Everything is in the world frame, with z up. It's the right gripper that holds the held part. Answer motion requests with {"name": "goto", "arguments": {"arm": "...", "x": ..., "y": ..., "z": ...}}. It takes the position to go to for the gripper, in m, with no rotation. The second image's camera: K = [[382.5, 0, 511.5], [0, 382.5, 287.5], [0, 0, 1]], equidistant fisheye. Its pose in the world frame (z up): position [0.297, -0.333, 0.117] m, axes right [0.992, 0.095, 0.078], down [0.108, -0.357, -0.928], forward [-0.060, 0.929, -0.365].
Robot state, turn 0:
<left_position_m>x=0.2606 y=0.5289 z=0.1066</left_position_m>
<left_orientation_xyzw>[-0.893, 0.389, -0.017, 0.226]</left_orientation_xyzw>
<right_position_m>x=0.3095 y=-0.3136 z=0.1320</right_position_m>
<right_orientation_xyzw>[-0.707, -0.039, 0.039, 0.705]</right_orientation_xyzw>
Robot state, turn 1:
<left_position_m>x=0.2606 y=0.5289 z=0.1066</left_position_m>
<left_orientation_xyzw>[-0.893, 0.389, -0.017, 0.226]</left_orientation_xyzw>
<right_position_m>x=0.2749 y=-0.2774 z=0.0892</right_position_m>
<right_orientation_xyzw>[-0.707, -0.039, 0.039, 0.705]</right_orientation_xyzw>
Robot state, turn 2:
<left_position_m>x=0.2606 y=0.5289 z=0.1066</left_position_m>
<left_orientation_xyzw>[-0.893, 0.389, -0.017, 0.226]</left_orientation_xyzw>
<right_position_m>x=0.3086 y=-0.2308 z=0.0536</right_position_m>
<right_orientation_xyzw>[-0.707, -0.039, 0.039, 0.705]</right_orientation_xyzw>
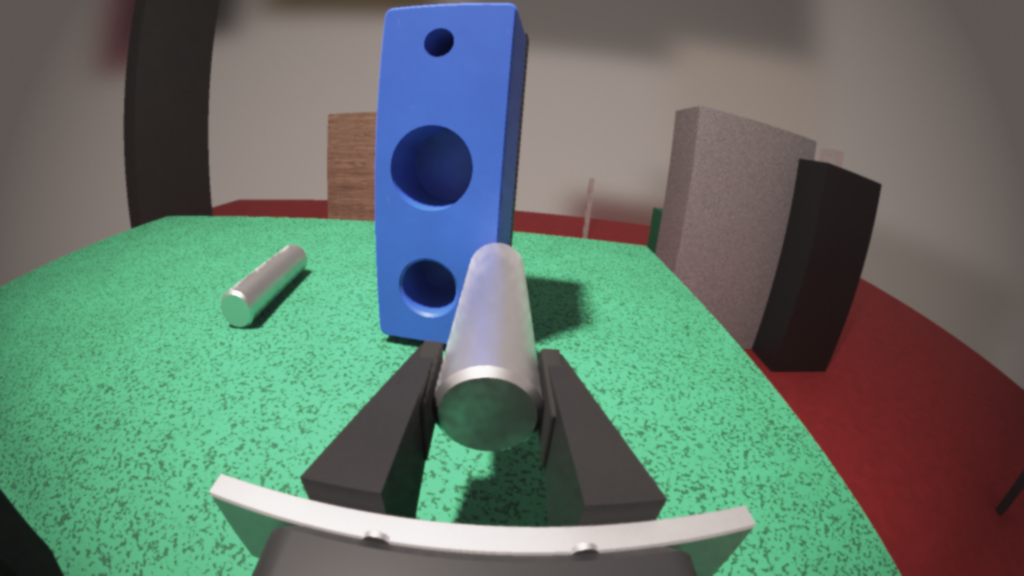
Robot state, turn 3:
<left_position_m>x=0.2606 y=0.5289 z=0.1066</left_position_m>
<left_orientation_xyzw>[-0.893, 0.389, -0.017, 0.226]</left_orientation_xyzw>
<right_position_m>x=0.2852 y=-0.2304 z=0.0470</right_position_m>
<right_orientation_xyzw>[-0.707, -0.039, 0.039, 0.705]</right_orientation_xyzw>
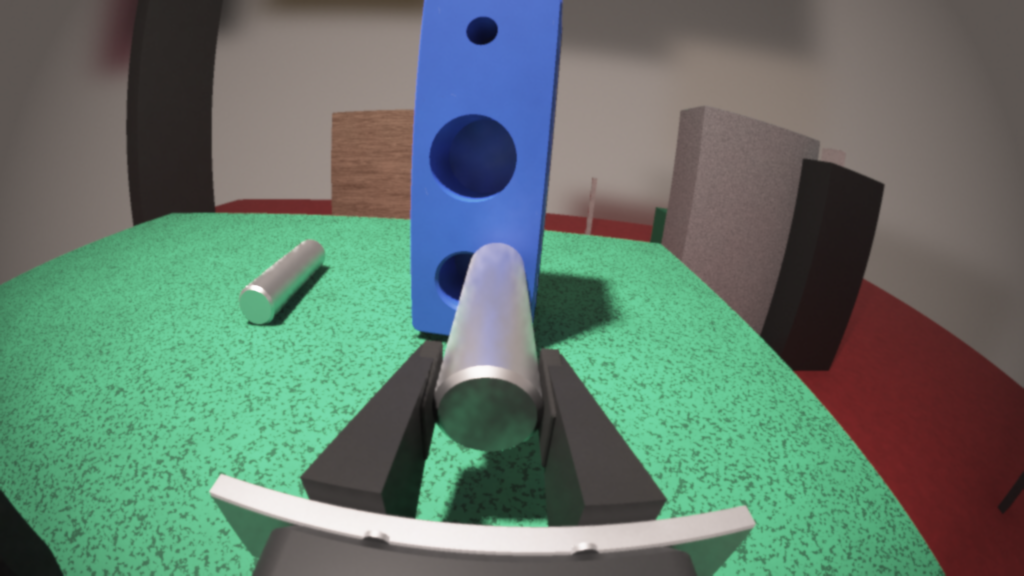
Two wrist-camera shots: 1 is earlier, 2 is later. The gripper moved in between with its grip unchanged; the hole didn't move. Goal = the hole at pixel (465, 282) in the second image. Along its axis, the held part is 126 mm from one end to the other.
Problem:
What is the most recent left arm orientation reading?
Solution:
[-0.893, 0.389, -0.017, 0.226]

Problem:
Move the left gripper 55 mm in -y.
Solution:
{"name": "goto", "arguments": {"arm": "left", "x": 0.2606, "y": 0.4739, "z": 0.1066}}
